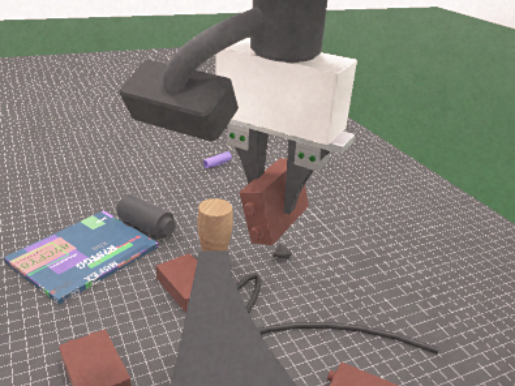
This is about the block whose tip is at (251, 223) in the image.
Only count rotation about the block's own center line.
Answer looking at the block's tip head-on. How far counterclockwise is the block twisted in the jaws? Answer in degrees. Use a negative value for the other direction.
17
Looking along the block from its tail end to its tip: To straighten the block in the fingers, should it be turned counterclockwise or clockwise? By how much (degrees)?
Counterclockwise, 17 degrees
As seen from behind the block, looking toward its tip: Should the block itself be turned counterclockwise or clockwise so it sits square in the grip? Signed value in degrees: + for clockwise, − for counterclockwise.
-17
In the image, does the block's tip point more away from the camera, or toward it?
Toward
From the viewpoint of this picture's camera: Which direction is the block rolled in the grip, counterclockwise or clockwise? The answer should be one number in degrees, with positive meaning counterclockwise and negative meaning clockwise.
17
